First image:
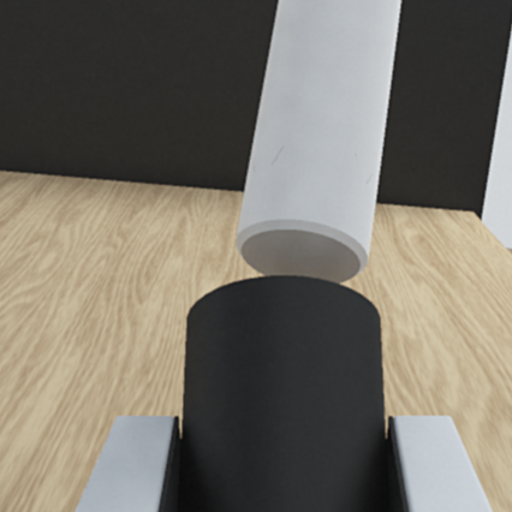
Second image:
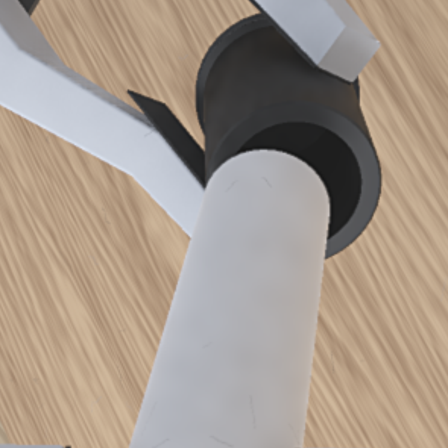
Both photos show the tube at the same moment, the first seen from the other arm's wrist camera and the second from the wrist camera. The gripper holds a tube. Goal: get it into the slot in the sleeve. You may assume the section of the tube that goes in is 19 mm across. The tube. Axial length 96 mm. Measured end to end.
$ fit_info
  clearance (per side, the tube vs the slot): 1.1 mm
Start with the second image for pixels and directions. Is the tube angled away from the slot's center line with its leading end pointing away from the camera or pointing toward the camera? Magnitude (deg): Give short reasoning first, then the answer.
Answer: Leading end at (266, 205)
50 mm back along its center line: (227, 395)
If it were straight, that would be at (287, 369)
The difference has a component of 19.1 px away from the camera
At about 7.33 px/mm, that's 19.1 / 7.33 = 2.6 mm
Its back end leans asin(2.6 / 50) = 3° that way, so its leading end points toward the camera
Answer: toward, 3°

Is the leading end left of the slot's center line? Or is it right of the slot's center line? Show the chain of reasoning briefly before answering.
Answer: Leading end at (266, 205), slot at (293, 187)
Gap along the axis ≈ 8.0 mm
Pushed straight in, it lands at (263, 185)
Its miss has a component of 29.1 px left
Scale that way ≈ 6.46 px/mm
Offset = 29.1 / 6.46 = 4.5 mm
Answer: left

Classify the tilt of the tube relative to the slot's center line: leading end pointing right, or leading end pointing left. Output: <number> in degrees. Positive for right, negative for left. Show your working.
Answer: Leading end at (266, 205)
50 mm back along its center line: (227, 395)
If it were straight, that would be at (287, 369)
The difference has a component of 63.7 px left
At about 8.51 px/mm, that's 63.7 / 8.51 = 7.5 mm
Its back end leans asin(7.5 / 50) = 9° that way, so its leading end points right
Answer: 9

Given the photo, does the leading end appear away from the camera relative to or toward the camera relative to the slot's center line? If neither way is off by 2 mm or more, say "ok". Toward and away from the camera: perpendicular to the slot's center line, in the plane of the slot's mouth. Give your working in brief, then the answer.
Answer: The second image: leading end at (266, 205), slot at (293, 187)
The first image: leading end at (300, 259), slot at (283, 322)
Let g be the gap along the axis, d the offset away from the second image's camera, and s the offset to the right in the second image
s ≈ -4.5 mm
In the second image it looks 1.9 mm out along the axis: 0.37 g + 0.93 d + 0.03 s = 1.9
In the first image it looks 8.9 mm out along the axis: 0.89 g - 0.32 d - 0.33 s = 8.9
Solving: g = 8.0 mm, d = -1.0 mm
Answer: ok

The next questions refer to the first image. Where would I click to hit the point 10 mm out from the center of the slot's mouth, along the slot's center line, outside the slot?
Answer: (283, 261)

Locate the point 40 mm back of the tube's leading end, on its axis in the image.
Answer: (335, 31)

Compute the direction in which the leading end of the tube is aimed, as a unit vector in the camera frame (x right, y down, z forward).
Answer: [-0.14, 0.92, -0.36]

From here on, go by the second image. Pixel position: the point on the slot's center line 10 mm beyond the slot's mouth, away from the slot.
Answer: (298, 212)

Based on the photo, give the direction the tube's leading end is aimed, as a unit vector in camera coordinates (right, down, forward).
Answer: [0.14, -0.57, 0.81]

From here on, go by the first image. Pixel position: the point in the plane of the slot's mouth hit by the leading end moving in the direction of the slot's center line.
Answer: (300, 309)

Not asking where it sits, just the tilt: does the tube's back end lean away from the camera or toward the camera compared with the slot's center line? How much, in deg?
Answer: toward, 4°

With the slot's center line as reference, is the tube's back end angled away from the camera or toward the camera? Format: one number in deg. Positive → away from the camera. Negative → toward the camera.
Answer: -4
